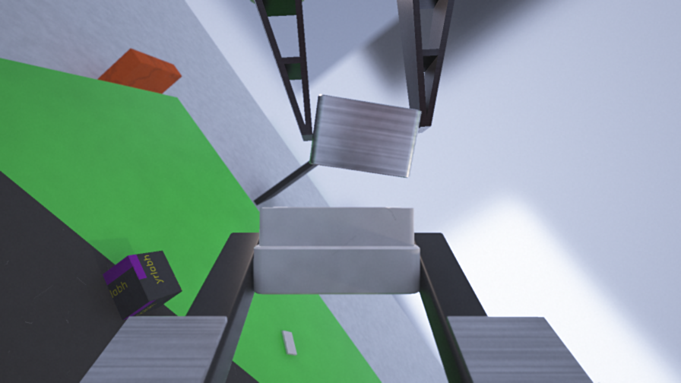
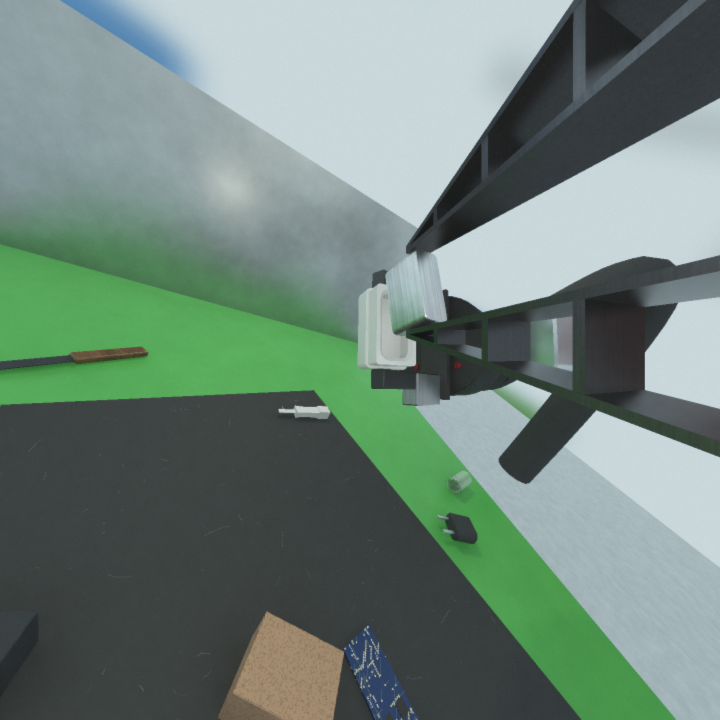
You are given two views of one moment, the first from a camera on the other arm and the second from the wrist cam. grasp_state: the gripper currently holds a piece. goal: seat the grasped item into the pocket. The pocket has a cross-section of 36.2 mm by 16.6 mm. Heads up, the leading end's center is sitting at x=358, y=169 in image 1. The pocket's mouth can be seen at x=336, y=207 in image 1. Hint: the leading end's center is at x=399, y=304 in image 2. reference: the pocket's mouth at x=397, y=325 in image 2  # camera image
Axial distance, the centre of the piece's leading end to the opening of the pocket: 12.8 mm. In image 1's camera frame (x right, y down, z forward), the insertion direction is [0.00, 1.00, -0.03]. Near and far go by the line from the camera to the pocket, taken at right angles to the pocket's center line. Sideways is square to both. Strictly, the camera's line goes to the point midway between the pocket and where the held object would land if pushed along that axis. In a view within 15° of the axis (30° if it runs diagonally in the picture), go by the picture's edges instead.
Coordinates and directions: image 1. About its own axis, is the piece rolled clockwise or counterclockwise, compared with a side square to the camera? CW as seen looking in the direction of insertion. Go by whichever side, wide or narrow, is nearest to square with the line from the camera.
Counterclockwise
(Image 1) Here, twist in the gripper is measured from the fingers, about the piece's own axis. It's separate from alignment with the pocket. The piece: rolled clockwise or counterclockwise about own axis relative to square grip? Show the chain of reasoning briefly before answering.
Across its leading end, its midline runs from x=309, y=162 to x=406, y=176
Square in the fingers, that would run from x=309, y=162 to x=405, y=176
So it's rolled about 2° clockwise
Final answer: Clockwise
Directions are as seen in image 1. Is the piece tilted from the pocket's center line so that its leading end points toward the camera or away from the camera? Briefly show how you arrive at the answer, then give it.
If it were straight, the piece would be seen about 96° from end-on
It's seen about 86° from end-on
Its back end leans 96 - 86 = 10° toward the camera, so its leading end points away from the camera
Final answer: Away
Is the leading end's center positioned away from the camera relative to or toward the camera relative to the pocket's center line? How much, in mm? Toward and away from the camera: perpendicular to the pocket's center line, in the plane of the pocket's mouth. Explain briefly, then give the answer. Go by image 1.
Image 1: leading end at x=358, y=169, pocket at x=336, y=207
Image 2: leading end at x=399, y=304, pocket at x=397, y=325
Let g be the gap along the axis, d the offset away from image 1's camera, and s the offset to the right in image 1
s ≈ 7.1 mm
In image 1 it looks 12.9 mm out along the axis: 1.0 g + 0.01 d = 12.9
In image 2 it looks 4.7 mm out along the axis: 0.54 g - 0.75 d + 0.38 s = 4.7
Solving: g = 12.8 mm, d = 6.6 mm
Final answer: Away, 6.6 mm
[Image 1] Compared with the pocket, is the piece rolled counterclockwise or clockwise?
Counterclockwise
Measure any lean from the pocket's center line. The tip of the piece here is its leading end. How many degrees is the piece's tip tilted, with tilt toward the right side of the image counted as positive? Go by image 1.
-9°
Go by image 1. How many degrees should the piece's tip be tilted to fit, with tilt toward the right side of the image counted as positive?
9°
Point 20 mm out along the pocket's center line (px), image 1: x=336, y=145
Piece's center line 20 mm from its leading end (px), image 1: x=367, y=110
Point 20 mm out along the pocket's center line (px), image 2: x=417, y=316
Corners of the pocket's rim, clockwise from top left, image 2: x=384, y=291, x=409, y=295, x=409, y=358, x=383, y=356
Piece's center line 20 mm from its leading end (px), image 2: x=428, y=286
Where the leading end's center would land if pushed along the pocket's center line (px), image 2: x=387, y=311
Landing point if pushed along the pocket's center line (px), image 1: x=358, y=207
